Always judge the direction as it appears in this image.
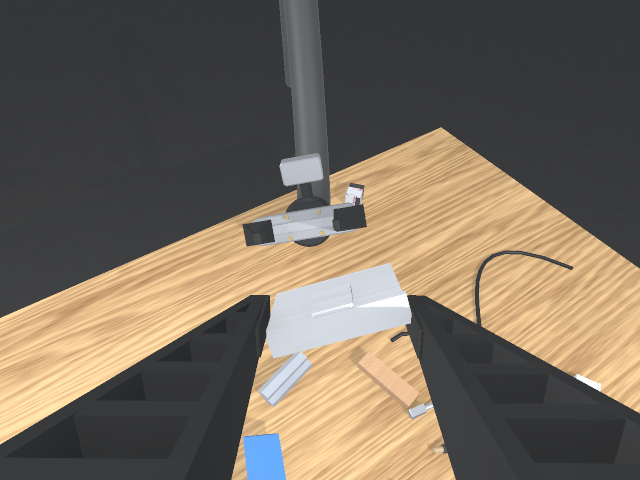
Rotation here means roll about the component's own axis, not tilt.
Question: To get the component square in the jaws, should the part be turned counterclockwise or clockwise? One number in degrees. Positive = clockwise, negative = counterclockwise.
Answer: 17
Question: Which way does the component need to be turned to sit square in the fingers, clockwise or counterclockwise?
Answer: Clockwise
